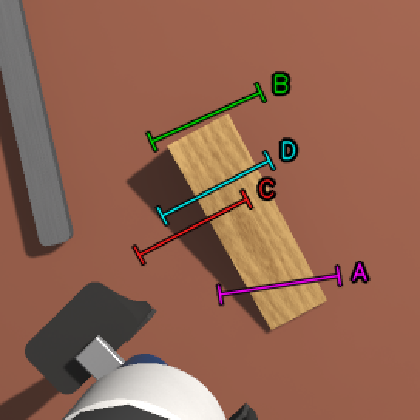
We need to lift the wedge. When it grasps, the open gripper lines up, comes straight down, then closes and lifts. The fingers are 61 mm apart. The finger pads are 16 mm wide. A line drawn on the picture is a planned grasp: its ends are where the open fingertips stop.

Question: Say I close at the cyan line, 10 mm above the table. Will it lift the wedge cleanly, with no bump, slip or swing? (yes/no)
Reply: yes
